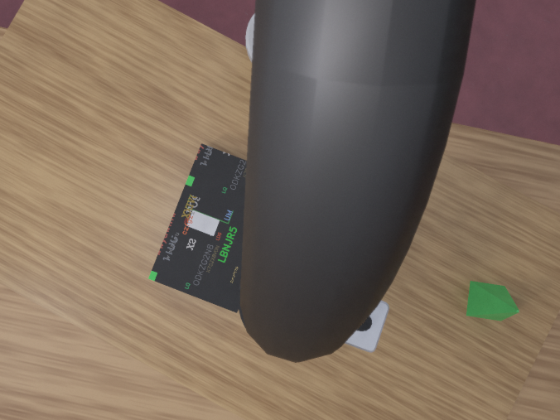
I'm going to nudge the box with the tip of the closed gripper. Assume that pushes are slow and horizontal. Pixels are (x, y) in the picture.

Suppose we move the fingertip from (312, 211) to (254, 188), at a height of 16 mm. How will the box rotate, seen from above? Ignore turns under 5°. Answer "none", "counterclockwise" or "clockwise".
counterclockwise
